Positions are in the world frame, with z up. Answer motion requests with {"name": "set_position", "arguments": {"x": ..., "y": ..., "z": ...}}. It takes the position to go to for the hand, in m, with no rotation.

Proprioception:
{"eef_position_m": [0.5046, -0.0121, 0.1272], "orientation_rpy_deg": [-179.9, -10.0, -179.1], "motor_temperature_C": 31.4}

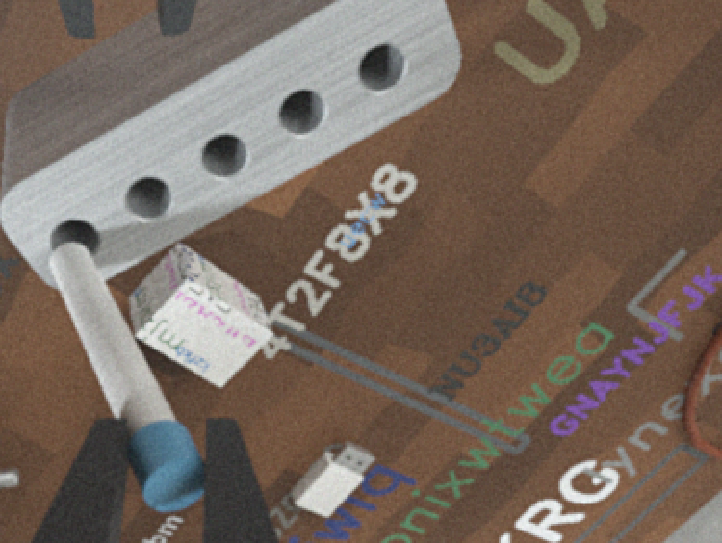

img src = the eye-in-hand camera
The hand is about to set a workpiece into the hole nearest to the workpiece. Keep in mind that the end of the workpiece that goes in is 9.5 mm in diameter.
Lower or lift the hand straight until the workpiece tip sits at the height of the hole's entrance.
{"name": "set_position", "arguments": {"x": 0.5046, "y": -0.0121, "z": 0.1262}}

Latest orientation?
[-179.9, -10.0, -179.1]
